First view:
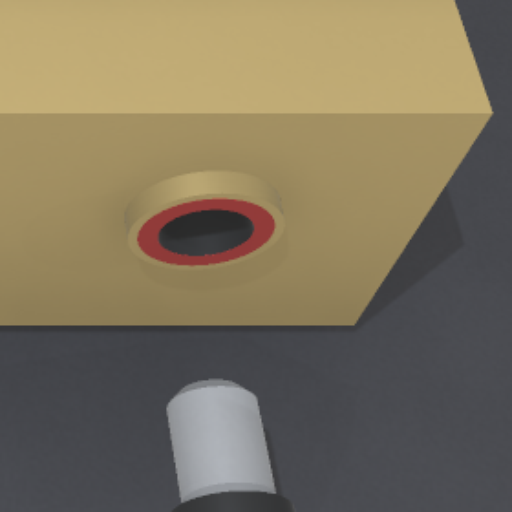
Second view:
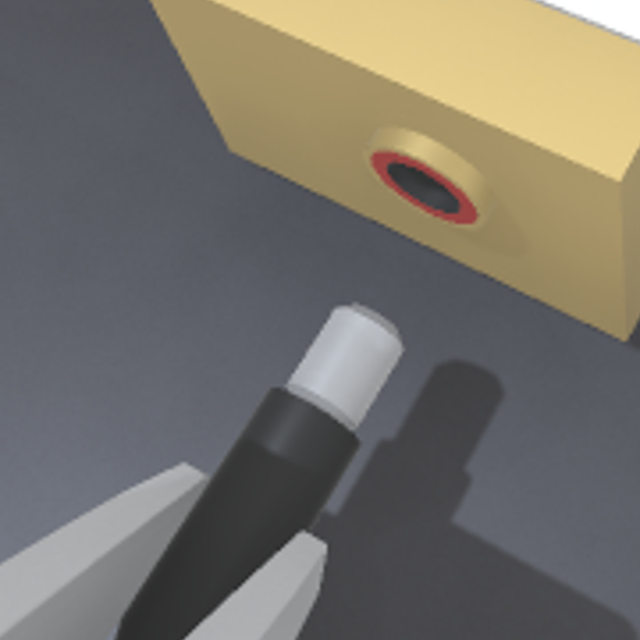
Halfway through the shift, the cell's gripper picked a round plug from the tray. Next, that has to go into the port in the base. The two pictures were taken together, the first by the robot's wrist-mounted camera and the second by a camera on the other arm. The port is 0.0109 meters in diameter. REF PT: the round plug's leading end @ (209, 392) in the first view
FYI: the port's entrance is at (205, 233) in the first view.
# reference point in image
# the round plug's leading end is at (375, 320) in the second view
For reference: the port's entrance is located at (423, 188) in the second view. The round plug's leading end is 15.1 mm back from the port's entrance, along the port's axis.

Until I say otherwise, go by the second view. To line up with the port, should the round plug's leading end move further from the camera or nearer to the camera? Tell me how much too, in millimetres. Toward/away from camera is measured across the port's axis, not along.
Nearer, 9.5 mm
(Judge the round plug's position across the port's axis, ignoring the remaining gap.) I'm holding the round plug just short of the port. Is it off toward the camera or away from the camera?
It's off away from the camera.
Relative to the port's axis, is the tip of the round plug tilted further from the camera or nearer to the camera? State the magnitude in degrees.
Further, 1 degree
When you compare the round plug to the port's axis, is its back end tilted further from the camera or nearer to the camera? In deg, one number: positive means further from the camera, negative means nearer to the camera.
-1
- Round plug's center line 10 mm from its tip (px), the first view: (224, 477)
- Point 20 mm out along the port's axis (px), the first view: (235, 397)
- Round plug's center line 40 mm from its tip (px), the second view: (190, 619)
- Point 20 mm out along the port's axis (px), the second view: (339, 324)
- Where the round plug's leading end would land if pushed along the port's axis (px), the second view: (434, 222)
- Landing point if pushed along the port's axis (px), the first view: (189, 274)
